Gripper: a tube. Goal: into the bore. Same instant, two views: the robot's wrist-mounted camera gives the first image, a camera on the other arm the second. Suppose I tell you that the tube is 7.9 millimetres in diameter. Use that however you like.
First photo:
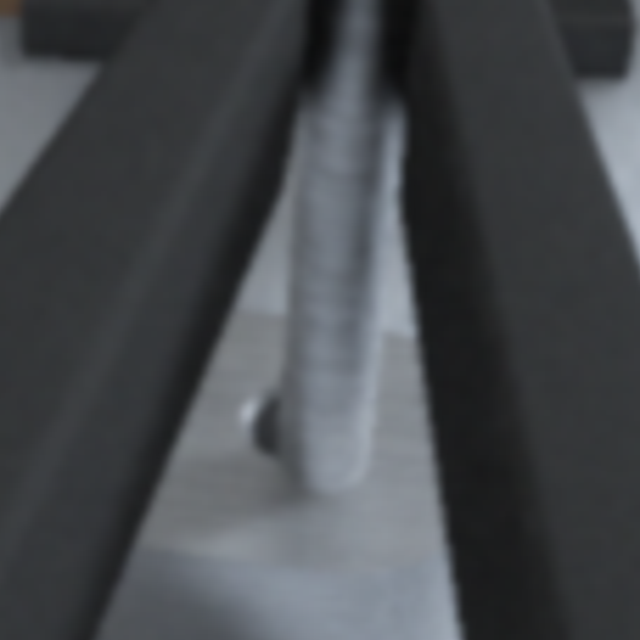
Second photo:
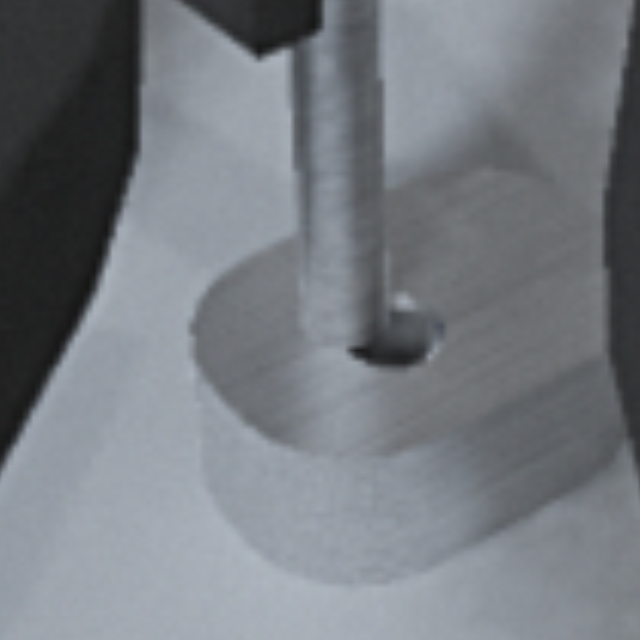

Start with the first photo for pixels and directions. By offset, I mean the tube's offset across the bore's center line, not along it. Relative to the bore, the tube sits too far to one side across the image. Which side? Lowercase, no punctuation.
right
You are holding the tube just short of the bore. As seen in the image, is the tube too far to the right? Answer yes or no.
Yes
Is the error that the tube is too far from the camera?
No
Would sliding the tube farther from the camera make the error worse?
No
